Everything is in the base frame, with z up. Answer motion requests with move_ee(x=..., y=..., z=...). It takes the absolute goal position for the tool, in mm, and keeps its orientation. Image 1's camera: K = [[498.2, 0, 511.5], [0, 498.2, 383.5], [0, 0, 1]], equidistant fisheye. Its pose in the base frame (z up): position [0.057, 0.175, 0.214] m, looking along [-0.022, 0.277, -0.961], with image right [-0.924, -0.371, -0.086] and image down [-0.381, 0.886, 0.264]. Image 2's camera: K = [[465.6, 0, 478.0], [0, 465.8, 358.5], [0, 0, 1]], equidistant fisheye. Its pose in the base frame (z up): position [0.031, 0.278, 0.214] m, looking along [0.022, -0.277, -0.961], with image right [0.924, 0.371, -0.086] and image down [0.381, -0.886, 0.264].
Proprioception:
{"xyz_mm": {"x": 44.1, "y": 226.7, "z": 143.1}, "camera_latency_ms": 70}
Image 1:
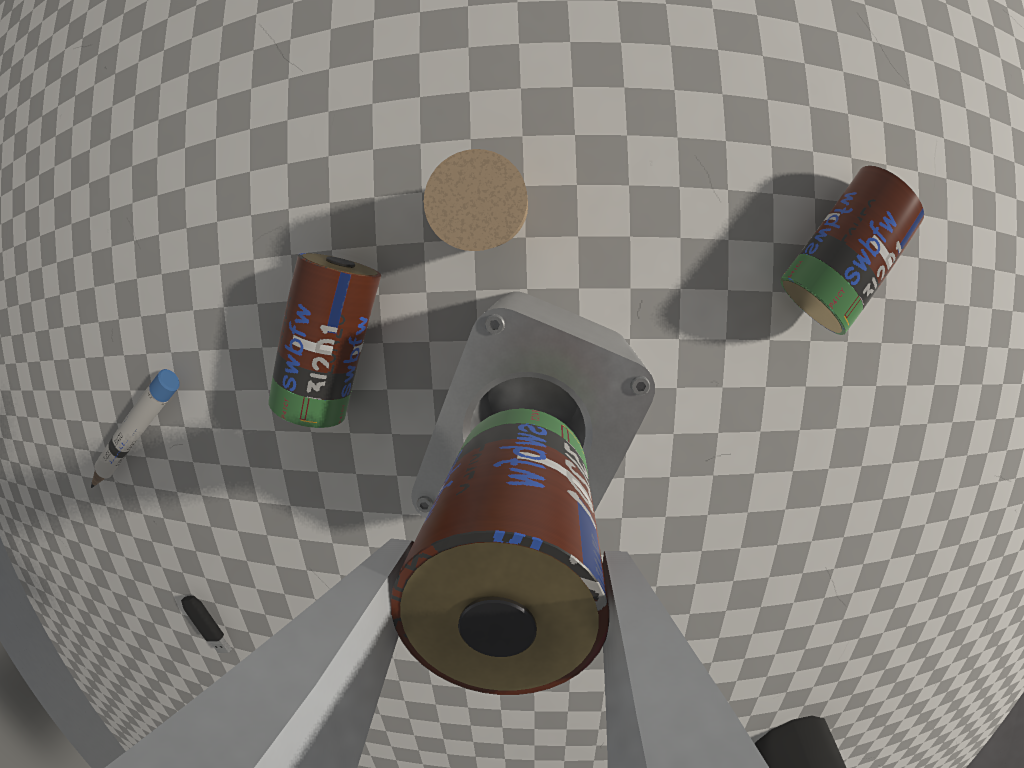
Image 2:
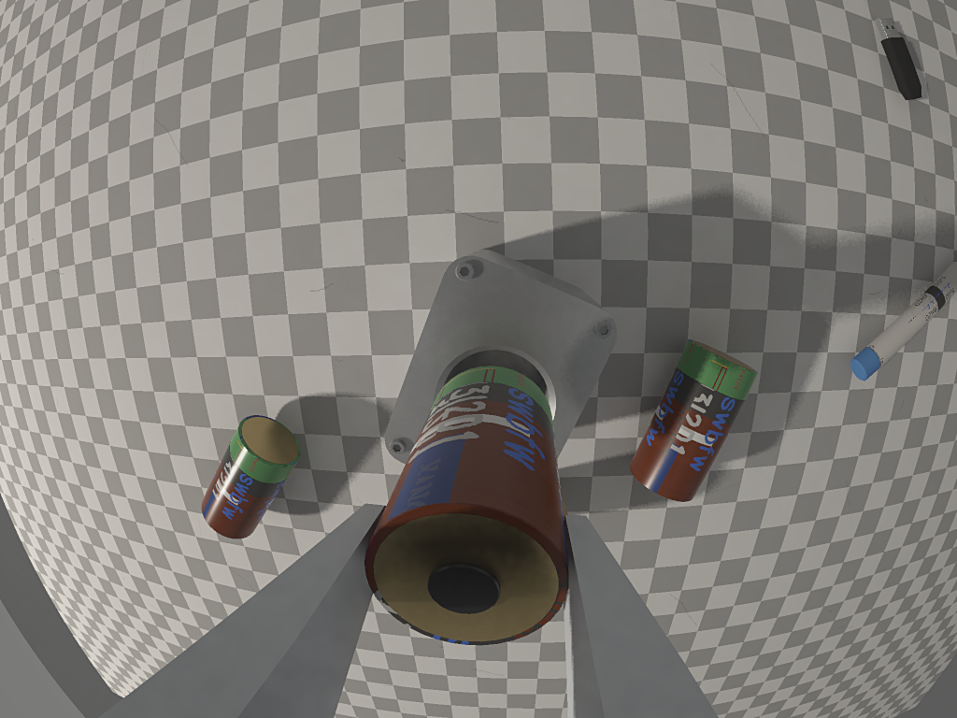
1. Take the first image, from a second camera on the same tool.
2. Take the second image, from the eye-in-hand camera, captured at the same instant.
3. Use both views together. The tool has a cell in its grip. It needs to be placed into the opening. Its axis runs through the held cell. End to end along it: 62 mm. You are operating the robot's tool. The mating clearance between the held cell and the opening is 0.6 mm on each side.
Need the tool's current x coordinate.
44.1
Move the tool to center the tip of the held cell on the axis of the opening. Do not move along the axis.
move_ee(x=44.7, y=224.8, z=143.1)
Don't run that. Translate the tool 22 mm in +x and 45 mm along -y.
move_ee(x=66.1, y=181.7, z=143.1)
